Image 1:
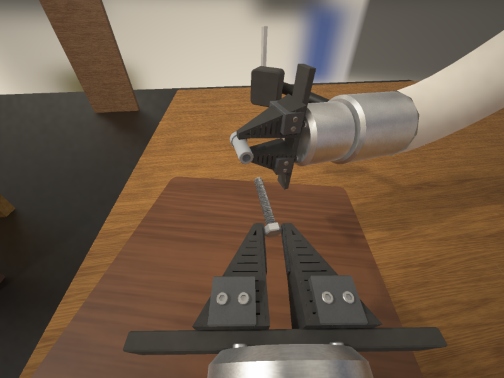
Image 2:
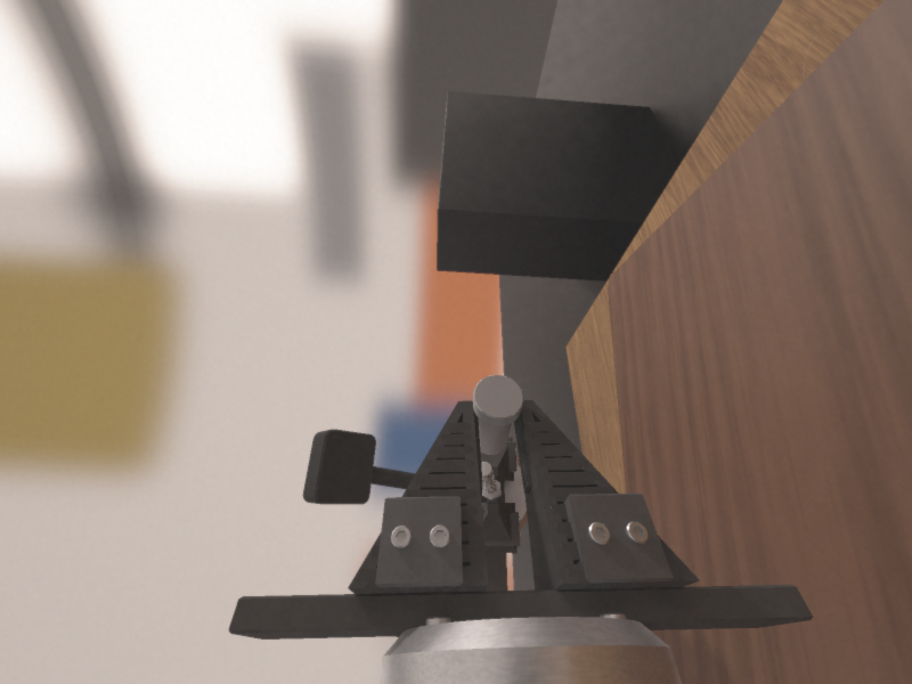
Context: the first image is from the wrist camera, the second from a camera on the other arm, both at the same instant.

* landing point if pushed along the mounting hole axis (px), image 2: x=490, y=442
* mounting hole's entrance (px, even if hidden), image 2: x=490, y=439
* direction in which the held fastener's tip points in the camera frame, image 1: [-0.20, -0.77, 0.61]
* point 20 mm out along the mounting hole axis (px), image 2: x=486, y=459
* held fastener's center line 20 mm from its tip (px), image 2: x=488, y=480
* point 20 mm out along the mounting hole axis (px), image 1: x=253, y=173
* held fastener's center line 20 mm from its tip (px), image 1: x=264, y=203
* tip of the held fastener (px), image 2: x=485, y=468
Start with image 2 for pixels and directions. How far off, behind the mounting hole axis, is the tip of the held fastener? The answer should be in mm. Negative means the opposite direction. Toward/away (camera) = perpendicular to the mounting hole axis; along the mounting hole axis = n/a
-1.2
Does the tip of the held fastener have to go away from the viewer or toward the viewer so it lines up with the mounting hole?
away
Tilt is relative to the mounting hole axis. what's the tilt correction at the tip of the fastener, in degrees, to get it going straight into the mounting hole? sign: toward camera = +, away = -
-5°
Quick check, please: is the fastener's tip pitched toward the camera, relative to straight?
Yes
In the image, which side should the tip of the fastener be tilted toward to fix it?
Right
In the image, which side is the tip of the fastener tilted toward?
Left
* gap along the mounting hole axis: 27.7 mm
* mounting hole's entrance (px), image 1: x=246, y=158
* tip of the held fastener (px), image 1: x=258, y=179
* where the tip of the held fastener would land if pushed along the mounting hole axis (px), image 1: x=248, y=157
